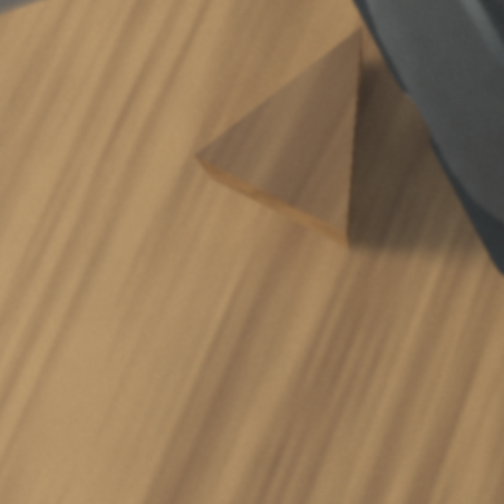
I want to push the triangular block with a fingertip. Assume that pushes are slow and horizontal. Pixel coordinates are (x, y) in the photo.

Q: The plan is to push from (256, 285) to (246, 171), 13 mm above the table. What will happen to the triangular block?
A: It slides, and turns clockwise by about 30° (seen from above).
